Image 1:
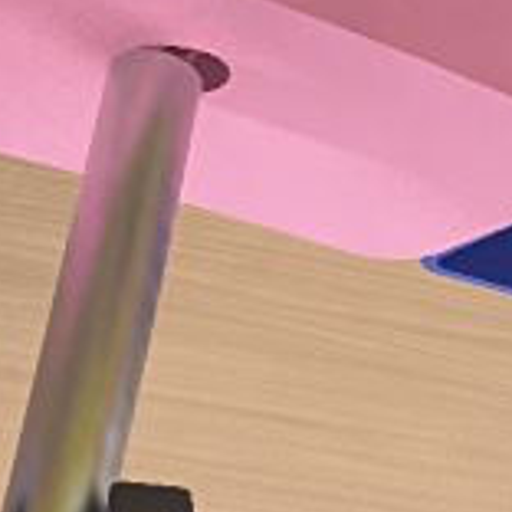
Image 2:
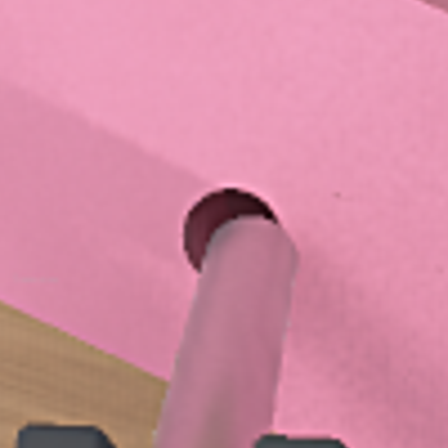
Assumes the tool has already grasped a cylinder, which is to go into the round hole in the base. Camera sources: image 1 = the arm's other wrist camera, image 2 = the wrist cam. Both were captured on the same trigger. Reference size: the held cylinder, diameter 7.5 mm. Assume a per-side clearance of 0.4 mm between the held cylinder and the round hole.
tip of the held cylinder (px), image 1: (156, 68)
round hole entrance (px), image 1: (178, 71)
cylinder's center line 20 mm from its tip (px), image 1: (106, 297)
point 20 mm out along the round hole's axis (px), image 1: (161, 311)
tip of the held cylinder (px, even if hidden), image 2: (252, 256)
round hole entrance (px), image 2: (232, 238)
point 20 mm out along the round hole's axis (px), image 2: (169, 314)
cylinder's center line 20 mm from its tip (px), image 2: (228, 363)
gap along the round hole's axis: 0.6 mm
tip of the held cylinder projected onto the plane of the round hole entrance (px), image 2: (254, 254)
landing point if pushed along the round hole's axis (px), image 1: (157, 61)
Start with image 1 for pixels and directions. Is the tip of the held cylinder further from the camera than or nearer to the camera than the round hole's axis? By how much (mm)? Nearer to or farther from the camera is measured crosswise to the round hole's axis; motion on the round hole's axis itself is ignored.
nearer, 1.4 mm
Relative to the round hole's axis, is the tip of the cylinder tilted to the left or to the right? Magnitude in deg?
right, 7 deg
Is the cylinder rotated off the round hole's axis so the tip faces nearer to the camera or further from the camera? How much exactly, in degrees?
further, 6 deg
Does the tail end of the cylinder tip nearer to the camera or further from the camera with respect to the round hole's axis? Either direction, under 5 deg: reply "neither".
nearer
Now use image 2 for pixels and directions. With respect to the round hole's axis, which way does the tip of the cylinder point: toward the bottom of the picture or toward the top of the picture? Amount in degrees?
up, 6 deg
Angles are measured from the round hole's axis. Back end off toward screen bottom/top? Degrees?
Toward screen bottom, 6°
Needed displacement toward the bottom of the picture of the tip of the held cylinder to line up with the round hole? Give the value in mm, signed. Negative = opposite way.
-1.4
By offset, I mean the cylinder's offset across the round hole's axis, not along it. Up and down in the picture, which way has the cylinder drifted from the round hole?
Down
